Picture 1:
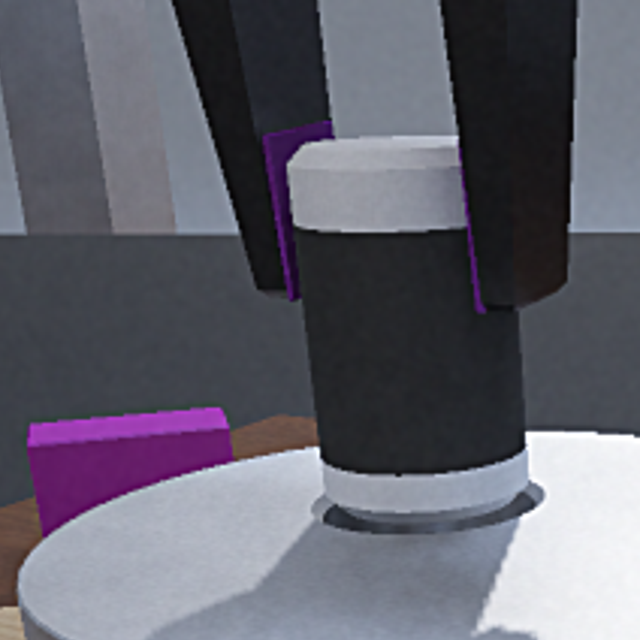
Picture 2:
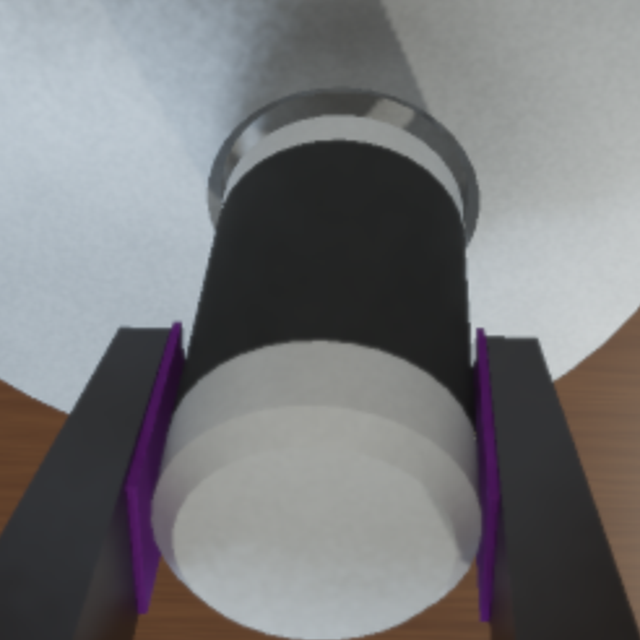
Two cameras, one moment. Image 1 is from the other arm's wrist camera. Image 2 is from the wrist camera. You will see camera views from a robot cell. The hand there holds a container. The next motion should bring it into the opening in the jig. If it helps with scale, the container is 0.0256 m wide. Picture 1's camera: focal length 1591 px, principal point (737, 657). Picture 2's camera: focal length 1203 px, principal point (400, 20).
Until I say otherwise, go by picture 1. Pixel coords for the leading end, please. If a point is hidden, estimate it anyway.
(429, 498)
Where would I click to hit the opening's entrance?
(429, 500)
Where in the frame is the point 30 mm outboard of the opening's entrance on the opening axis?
(408, 259)
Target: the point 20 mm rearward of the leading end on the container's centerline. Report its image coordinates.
(415, 341)
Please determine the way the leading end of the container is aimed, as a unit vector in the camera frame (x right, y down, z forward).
[0.02, 0.93, 0.37]
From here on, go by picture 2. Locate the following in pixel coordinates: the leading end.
(344, 205)
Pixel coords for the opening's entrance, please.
(343, 204)
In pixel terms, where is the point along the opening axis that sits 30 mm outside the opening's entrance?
(324, 414)
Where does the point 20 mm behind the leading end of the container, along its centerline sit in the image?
(333, 335)
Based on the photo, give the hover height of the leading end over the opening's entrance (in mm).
0.2
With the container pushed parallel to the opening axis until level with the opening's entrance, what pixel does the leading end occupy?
(344, 204)
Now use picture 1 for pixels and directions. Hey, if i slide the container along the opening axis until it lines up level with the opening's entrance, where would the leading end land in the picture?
(429, 499)
